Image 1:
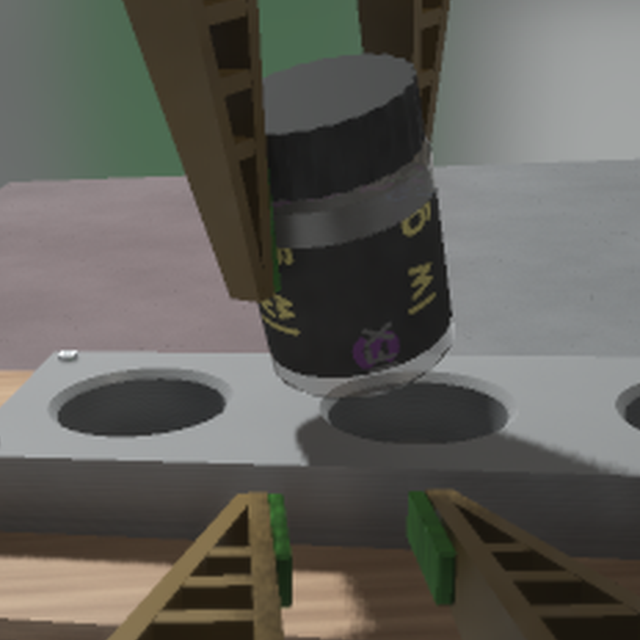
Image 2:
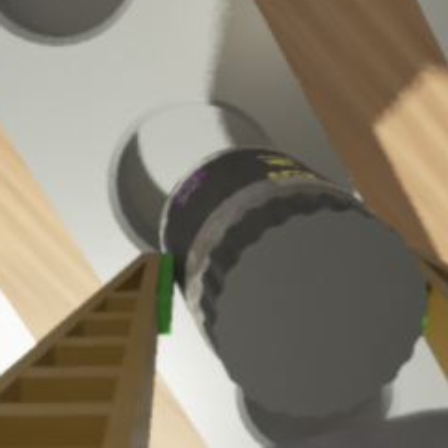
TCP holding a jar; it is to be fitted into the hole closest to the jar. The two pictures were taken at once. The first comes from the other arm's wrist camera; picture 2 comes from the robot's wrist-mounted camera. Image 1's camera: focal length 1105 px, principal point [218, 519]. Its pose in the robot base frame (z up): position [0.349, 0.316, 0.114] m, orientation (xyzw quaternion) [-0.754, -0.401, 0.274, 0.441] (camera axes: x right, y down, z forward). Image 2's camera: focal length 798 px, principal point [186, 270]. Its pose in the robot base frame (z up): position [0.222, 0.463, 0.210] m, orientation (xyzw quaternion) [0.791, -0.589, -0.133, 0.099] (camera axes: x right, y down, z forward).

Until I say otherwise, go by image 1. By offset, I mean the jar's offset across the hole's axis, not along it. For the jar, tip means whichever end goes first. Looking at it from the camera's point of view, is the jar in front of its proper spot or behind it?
front

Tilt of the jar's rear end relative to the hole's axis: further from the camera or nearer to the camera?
Nearer

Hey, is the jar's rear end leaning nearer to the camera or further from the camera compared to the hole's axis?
Nearer

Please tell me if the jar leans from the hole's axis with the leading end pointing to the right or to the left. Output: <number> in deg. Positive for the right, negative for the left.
9

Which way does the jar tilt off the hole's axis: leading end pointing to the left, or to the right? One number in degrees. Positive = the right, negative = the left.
9
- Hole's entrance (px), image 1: [417, 405]
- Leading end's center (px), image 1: [363, 352]
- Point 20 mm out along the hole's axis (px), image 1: [419, 315]
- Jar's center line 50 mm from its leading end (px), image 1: [319, 117]
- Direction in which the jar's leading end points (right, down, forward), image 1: [0.24, 0.76, 0.61]
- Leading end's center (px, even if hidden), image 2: [242, 227]
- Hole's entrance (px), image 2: [194, 186]
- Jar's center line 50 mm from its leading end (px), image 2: [313, 307]
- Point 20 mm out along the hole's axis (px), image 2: [186, 206]
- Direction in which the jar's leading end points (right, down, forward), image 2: [-0.17, -0.31, 0.93]
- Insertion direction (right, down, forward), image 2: [0.09, -0.31, 0.95]
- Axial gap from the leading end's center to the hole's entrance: 14.3 mm
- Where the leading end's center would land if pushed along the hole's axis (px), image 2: [244, 212]
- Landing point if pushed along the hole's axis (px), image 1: [363, 416]
